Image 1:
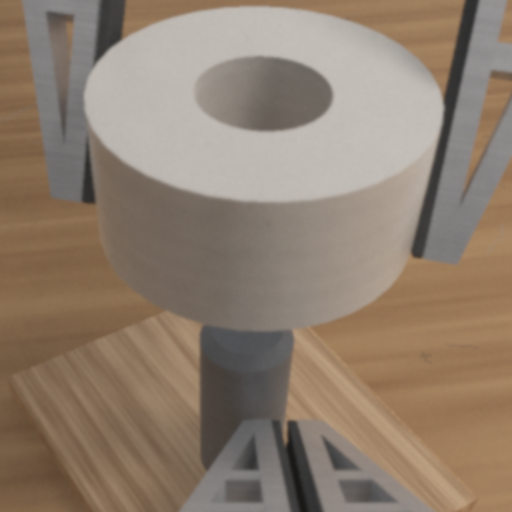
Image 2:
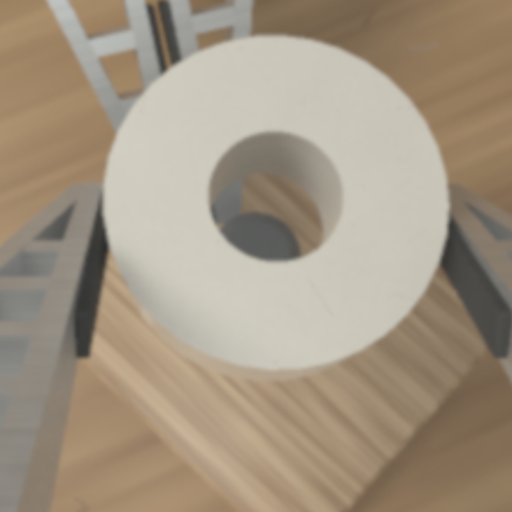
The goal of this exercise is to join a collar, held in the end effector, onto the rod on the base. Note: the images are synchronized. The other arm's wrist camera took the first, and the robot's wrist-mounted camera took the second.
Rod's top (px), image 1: (247, 329)
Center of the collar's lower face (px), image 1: (255, 222)
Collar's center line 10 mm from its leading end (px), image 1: (259, 161)
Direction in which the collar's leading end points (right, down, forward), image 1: [-0.01, 0.61, 0.79]
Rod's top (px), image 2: (256, 253)
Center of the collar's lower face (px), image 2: (264, 230)
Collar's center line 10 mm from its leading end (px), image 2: (269, 213)
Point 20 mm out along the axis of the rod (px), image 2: (265, 227)
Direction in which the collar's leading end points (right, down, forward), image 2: [0.01, 0.24, 0.97]
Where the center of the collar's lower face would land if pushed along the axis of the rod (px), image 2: (255, 256)
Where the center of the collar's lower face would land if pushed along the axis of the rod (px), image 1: (249, 327)

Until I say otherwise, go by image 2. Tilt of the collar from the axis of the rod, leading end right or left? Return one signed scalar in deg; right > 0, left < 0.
0

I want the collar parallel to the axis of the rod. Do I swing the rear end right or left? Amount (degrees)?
0°
